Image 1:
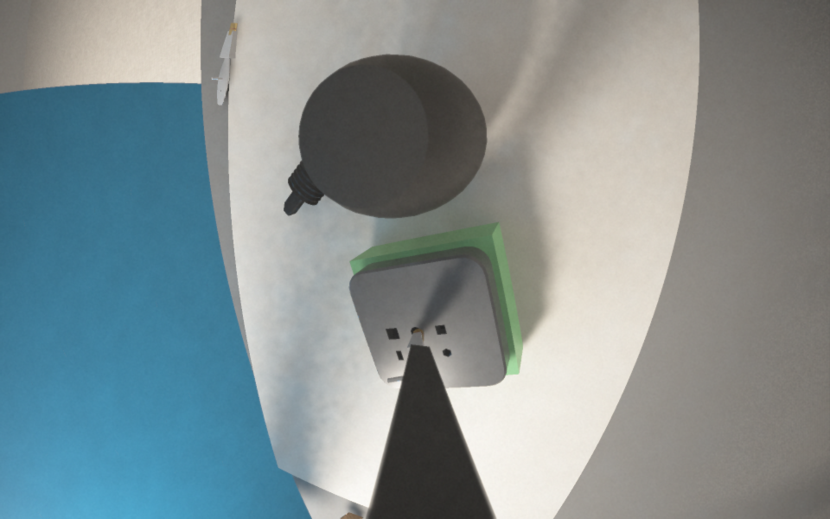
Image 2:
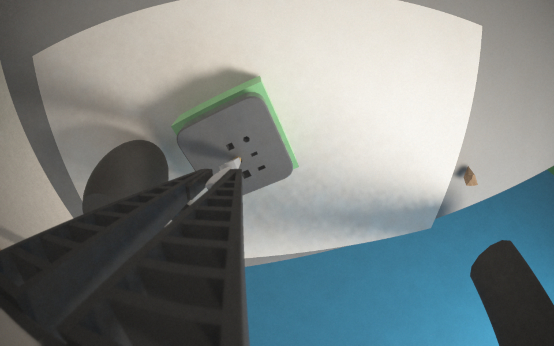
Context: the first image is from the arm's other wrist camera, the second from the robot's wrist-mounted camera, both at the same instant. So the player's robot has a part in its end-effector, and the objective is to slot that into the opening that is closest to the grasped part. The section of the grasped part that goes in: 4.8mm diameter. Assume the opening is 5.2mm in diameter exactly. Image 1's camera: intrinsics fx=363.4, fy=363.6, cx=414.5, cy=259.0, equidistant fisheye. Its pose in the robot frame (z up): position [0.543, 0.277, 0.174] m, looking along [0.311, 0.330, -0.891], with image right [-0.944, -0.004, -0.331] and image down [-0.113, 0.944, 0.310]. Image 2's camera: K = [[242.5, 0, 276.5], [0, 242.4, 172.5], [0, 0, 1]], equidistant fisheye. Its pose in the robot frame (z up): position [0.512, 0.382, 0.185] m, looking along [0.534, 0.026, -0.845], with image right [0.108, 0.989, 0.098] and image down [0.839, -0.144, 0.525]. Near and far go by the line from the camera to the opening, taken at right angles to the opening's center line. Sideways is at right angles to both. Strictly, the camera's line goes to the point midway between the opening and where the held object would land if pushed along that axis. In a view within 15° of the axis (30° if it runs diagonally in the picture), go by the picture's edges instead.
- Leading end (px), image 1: (418, 333)
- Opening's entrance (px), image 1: (416, 332)
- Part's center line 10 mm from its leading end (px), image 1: (418, 342)
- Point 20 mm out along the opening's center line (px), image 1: (400, 355)
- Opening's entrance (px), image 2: (238, 160)
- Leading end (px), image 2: (237, 159)
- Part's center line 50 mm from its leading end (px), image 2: (213, 181)
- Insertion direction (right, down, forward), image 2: [-0.10, -0.53, 0.85]
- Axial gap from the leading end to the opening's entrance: 0.9 mm
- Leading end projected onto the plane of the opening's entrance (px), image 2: (237, 159)
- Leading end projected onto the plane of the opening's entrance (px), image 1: (419, 332)

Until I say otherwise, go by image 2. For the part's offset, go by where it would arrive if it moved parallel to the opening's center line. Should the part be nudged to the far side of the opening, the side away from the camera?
Yes

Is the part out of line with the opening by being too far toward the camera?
Yes

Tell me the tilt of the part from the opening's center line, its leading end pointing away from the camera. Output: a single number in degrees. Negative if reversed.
15

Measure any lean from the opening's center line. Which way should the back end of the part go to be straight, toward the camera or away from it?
Away from the camera, by 15°.

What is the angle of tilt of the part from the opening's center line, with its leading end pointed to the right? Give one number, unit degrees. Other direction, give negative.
12

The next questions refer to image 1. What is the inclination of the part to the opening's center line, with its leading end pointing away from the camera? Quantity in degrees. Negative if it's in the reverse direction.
16

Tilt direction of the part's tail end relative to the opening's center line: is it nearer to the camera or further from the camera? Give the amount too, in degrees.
Nearer, 16 degrees
